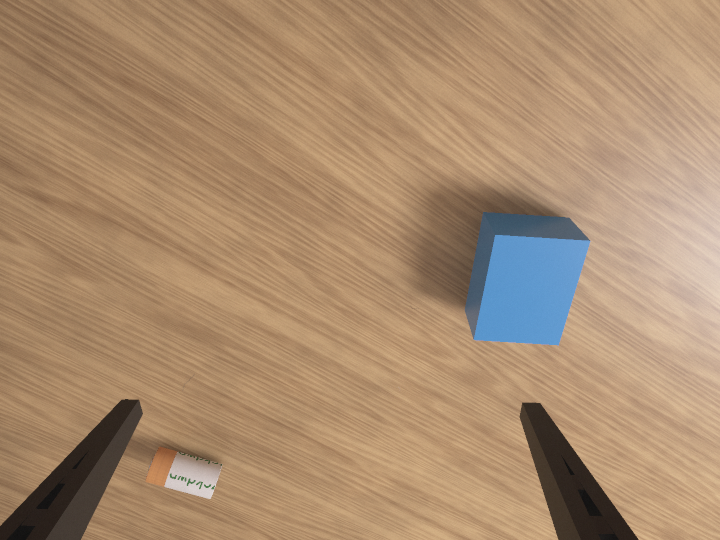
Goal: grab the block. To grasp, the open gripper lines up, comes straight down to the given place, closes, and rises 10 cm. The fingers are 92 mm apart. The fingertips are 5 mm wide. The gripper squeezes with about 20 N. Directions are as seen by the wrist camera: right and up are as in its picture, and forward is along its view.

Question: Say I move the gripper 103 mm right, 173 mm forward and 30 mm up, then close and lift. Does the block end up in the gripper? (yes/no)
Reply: yes

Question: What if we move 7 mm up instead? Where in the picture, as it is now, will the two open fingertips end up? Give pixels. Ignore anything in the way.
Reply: (141, 378) and (520, 381)

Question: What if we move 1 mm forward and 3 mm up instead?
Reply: (142, 393) and (520, 396)

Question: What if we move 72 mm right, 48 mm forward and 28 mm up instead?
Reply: (413, 285) and (688, 285)
